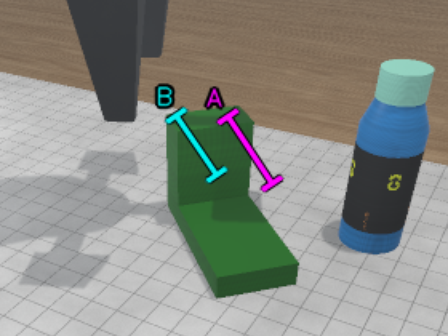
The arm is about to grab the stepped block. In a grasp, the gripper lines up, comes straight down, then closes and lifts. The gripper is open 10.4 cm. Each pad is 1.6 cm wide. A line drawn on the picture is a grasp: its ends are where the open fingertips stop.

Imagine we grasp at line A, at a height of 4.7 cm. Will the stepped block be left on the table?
No
